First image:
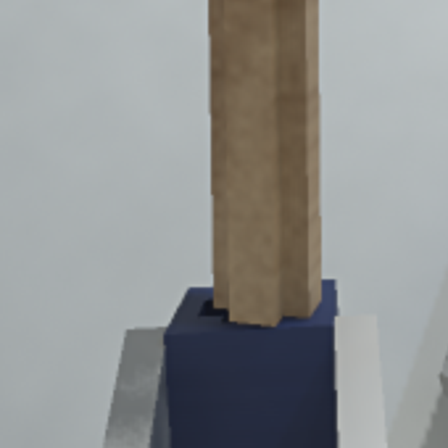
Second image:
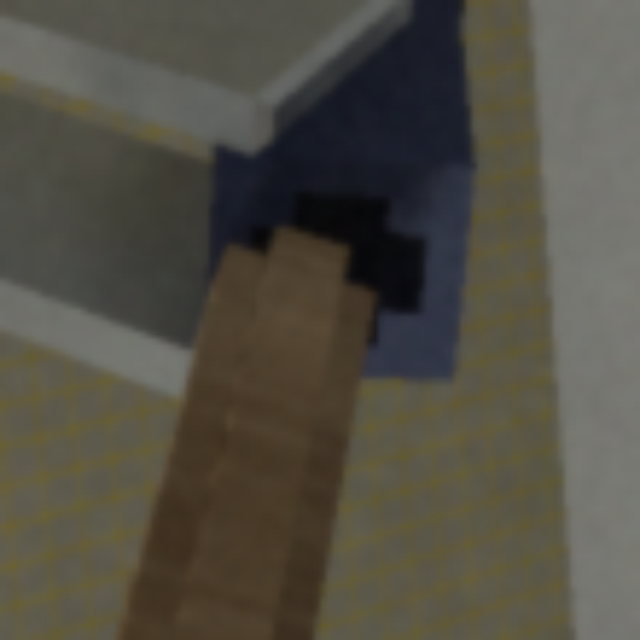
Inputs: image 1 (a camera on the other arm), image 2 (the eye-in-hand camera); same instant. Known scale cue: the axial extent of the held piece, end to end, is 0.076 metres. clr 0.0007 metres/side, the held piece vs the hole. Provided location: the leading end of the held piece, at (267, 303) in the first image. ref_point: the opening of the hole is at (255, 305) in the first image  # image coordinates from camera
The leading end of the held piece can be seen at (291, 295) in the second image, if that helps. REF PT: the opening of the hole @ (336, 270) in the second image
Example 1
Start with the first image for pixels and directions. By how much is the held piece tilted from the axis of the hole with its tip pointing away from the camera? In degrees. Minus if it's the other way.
7
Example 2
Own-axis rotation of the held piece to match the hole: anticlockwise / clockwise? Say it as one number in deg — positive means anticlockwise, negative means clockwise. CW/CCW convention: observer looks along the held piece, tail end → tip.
14
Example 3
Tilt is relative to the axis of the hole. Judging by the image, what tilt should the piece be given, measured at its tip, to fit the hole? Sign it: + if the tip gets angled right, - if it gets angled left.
3°
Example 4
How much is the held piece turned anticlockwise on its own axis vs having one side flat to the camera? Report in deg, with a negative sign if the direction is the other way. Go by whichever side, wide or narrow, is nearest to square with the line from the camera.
-18
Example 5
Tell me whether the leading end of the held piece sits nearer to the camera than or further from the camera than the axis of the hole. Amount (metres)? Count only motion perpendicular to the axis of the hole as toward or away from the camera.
0.0030 m nearer
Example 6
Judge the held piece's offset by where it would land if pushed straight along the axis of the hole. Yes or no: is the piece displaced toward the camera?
Yes
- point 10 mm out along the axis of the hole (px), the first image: (248, 209)
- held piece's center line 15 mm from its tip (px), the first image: (265, 160)
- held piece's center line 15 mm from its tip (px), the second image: (256, 448)
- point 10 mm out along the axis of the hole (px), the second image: (336, 360)
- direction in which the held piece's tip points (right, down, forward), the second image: [0.16, -0.49, 0.86]
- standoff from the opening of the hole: 0.0009 m
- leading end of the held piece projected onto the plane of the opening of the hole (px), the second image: (291, 287)
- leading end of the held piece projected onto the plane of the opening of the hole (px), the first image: (268, 312)
